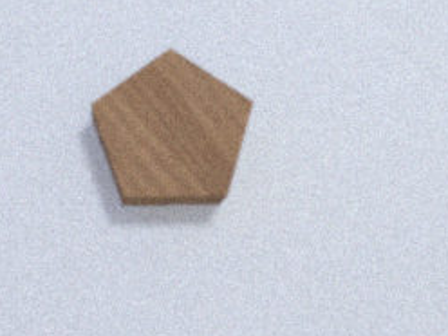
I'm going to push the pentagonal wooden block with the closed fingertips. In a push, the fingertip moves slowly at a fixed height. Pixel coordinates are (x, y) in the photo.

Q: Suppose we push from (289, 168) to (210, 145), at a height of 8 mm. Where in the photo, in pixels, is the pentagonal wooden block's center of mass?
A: (170, 134)

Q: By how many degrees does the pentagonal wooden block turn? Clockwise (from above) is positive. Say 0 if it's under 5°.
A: 0
